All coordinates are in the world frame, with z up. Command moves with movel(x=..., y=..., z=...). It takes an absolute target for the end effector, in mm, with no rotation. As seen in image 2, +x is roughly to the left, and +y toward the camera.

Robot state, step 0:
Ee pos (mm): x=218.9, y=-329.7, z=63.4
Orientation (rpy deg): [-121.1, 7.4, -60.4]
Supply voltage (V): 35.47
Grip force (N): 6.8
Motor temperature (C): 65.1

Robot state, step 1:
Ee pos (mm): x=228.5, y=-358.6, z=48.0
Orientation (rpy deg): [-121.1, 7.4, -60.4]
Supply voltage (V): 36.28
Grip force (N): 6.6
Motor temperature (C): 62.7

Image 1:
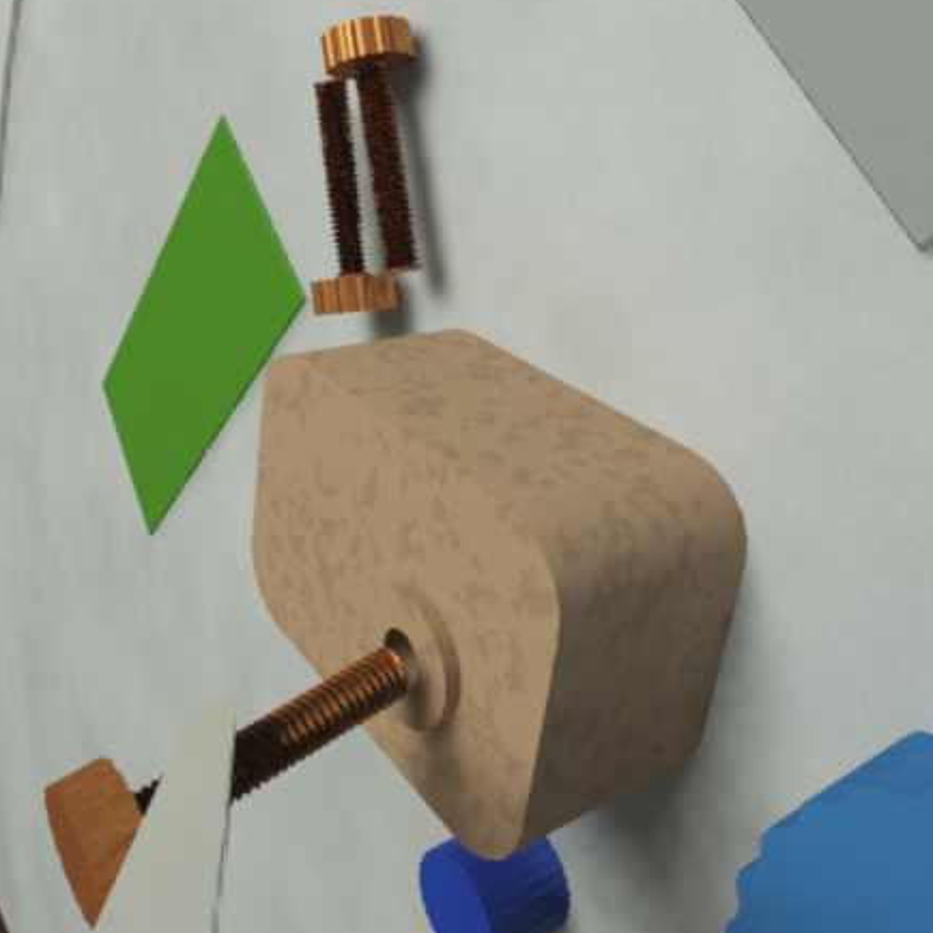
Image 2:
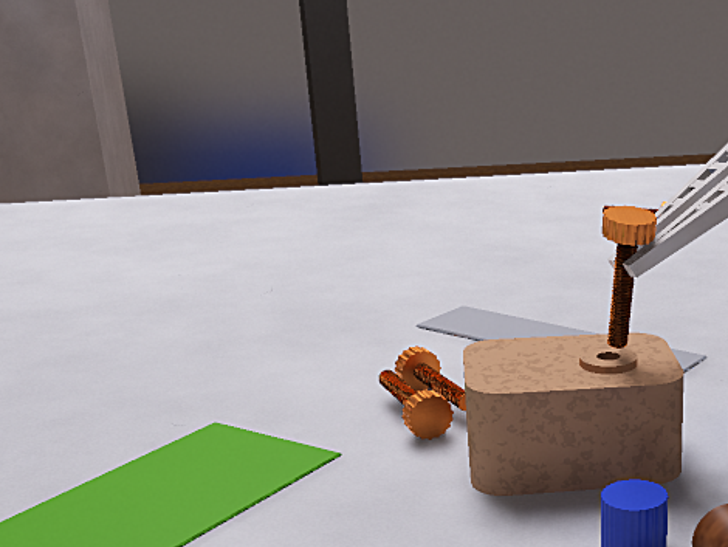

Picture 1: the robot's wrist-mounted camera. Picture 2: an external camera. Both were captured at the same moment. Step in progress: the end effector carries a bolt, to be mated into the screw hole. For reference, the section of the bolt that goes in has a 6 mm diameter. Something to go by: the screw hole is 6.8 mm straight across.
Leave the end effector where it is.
movel(x=228.5, y=-358.6, z=48.0)

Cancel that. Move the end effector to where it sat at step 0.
movel(x=218.9, y=-329.7, z=63.4)
